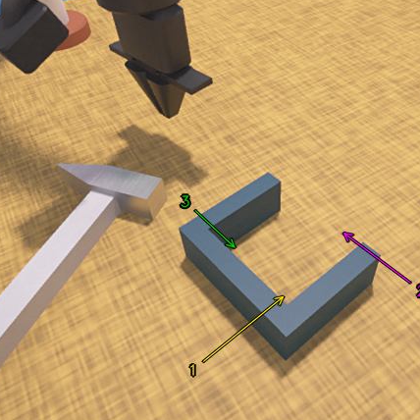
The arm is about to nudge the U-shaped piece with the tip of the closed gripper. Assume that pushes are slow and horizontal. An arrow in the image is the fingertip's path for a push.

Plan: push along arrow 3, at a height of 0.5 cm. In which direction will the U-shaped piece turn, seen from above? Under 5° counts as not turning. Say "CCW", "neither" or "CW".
neither
